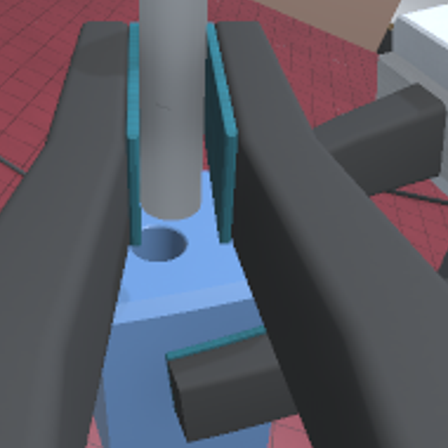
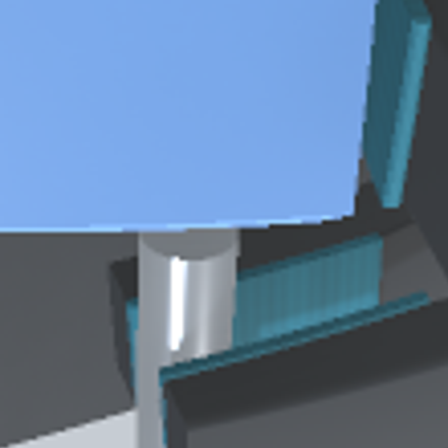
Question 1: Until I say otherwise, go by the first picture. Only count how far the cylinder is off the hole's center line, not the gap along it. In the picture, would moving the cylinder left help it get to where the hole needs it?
Yes

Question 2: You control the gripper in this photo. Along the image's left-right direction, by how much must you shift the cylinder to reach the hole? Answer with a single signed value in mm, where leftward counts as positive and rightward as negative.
+2.2 mm

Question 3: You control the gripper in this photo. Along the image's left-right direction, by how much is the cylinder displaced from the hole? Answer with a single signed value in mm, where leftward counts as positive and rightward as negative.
-2.2 mm

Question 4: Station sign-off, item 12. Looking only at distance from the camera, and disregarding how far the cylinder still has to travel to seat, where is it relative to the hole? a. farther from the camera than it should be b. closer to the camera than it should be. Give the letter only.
b
